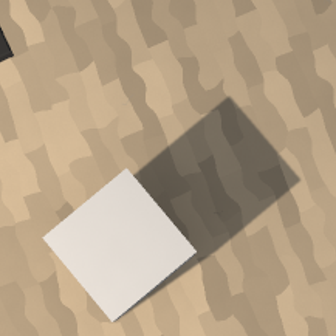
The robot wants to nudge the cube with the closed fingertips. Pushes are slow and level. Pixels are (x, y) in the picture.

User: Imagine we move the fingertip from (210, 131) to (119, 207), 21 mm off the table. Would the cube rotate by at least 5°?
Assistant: Yes.
